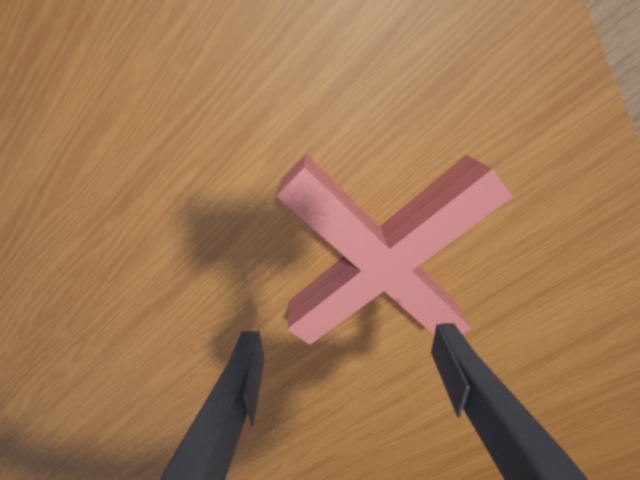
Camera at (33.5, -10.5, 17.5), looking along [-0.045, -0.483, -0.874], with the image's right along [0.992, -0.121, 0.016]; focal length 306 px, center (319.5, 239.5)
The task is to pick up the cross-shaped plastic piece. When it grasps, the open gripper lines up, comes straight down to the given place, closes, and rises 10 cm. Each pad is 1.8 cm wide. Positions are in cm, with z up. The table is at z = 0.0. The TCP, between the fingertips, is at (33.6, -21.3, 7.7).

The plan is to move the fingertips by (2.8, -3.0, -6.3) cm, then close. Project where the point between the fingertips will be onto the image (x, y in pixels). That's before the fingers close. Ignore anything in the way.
(383, 297)

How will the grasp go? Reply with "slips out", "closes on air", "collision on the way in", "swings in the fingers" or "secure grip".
collision on the way in
